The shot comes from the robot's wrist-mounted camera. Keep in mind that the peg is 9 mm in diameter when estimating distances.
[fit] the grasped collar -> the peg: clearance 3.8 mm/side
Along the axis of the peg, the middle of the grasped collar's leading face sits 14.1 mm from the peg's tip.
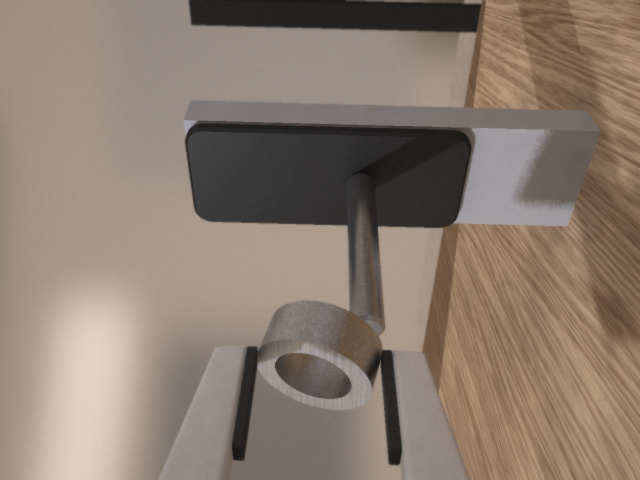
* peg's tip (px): [367, 330]
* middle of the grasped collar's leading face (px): [326, 337]
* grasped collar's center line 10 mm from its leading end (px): [313, 375]
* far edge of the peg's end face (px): [367, 339]
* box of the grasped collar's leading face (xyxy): [272, 299, 383, 370]
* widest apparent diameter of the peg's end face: 29 px
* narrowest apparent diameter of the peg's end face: 19 px
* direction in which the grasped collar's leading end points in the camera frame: [0.29, -0.70, 0.65]
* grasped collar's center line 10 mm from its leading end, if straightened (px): [325, 374]
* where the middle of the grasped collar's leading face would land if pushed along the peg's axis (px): [327, 291]
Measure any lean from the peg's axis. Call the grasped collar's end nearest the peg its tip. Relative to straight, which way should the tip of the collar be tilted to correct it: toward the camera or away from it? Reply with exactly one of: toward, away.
away
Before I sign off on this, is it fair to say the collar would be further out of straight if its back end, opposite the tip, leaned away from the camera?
Yes
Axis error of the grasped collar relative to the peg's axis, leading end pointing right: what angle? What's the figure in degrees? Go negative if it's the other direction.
16
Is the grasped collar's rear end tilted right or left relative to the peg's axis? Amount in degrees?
16° left
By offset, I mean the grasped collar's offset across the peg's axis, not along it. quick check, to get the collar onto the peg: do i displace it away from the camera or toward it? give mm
away from the camera, 14 mm
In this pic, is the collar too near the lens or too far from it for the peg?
Too near
